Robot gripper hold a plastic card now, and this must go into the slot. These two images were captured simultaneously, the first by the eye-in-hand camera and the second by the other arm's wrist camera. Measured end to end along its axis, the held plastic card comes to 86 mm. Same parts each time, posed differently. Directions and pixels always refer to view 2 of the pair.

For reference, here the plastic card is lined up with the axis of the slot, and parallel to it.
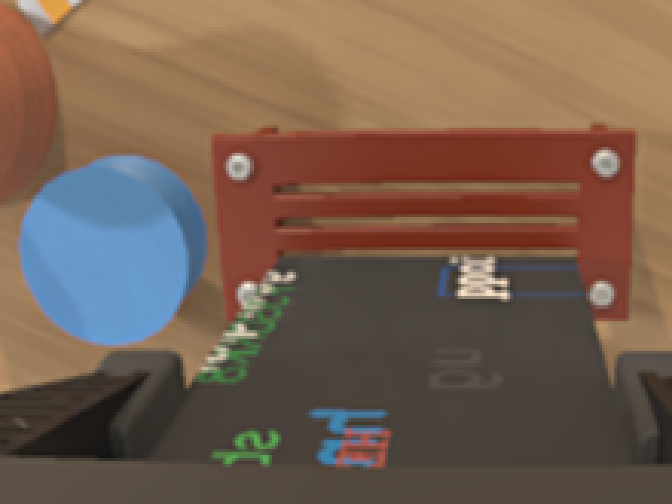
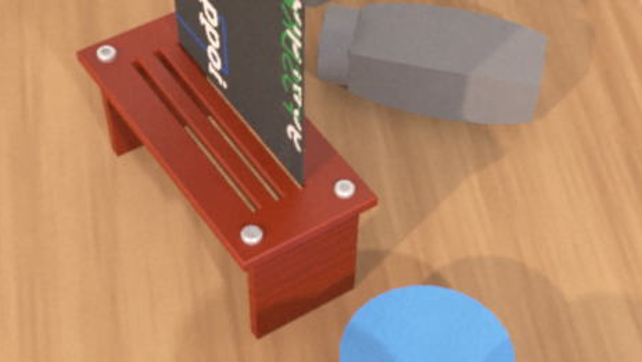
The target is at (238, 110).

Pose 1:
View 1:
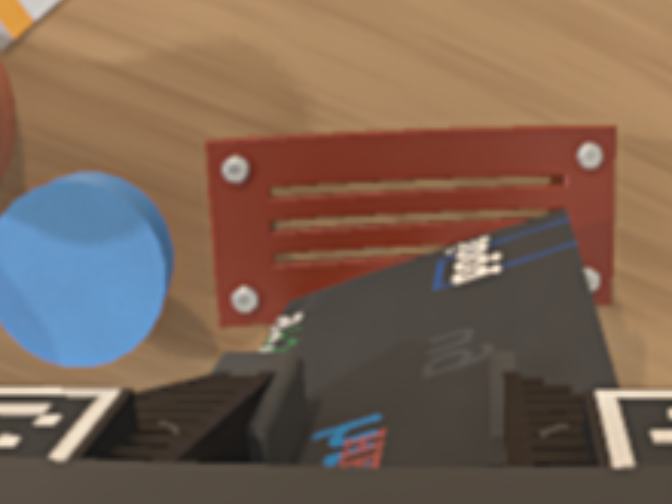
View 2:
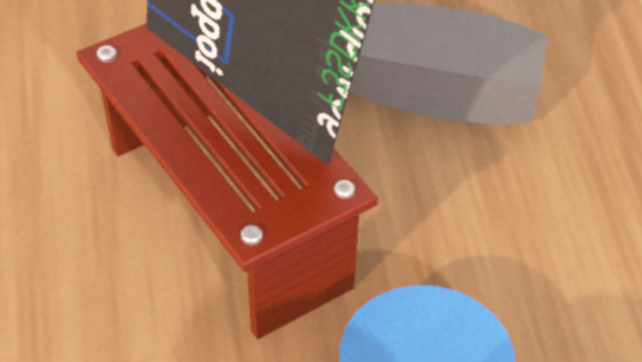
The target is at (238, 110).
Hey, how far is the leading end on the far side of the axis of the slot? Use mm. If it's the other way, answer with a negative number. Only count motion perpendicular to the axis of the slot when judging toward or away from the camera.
-0.1

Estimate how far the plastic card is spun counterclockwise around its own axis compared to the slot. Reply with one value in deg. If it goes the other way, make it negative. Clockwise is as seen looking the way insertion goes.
+19

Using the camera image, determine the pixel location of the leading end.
(236, 94)

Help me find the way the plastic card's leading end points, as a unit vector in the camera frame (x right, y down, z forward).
[-0.20, 0.40, 0.89]

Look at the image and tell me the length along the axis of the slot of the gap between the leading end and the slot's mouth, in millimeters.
5.1

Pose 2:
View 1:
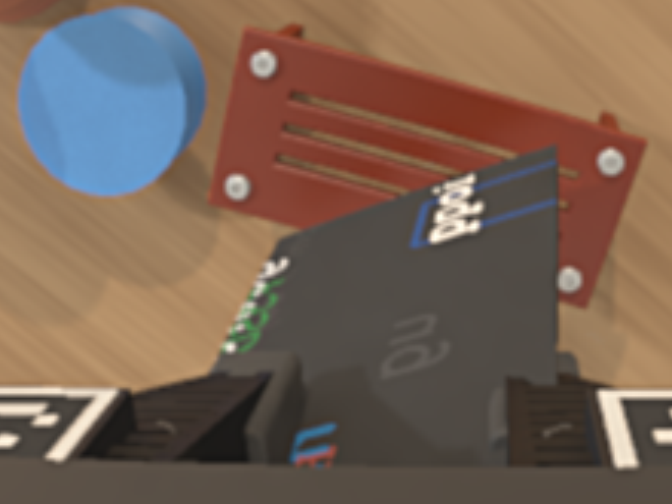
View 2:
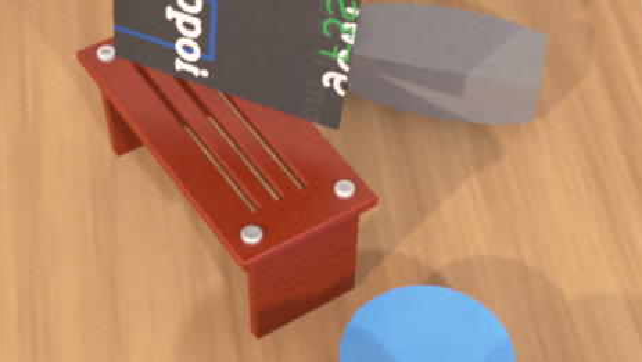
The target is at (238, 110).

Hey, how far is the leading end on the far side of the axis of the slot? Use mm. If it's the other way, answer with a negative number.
-2.5

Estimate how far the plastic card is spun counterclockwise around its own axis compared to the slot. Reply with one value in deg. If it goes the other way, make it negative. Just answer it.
+37

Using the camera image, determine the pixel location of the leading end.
(226, 92)

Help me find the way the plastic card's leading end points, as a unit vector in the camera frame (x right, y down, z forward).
[-0.15, 0.57, 0.81]

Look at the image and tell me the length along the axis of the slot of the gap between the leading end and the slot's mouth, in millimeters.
8.2

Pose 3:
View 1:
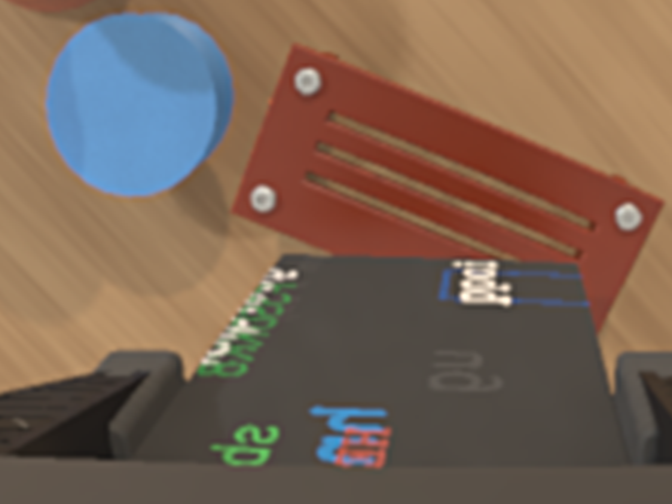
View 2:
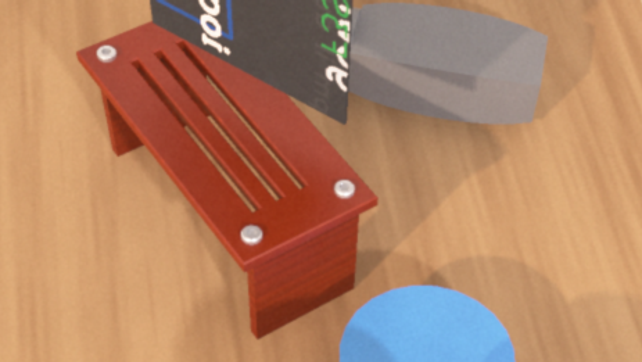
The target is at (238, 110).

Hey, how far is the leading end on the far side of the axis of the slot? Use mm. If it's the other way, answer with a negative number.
+1.4

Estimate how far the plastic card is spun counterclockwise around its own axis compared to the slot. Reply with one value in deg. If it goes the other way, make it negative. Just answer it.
+22

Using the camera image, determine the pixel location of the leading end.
(247, 72)

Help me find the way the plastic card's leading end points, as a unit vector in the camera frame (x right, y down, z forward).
[-0.05, 0.51, 0.86]

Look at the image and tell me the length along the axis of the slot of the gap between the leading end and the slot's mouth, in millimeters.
10.4

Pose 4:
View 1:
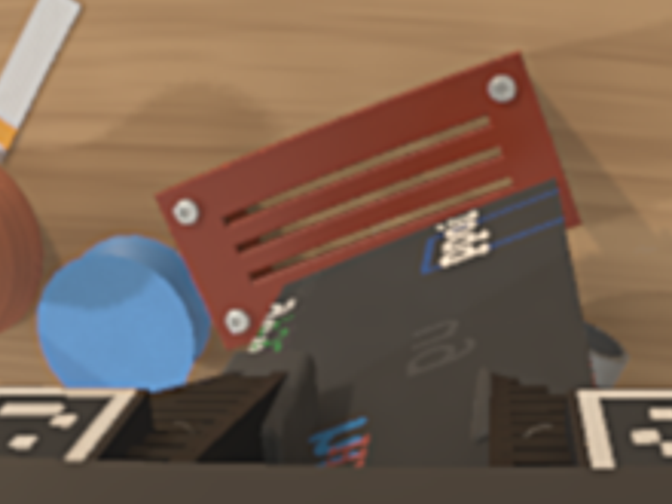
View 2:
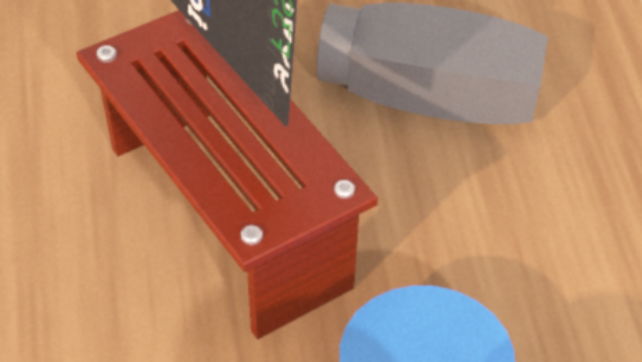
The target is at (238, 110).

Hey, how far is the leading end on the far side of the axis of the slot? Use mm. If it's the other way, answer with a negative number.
+8.0

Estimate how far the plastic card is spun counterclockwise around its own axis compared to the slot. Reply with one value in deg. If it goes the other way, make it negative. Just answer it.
+2

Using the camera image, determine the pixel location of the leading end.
(219, 52)

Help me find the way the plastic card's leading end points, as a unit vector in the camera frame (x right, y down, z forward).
[-0.11, 0.52, 0.85]

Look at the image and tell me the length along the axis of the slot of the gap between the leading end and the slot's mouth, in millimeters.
10.5
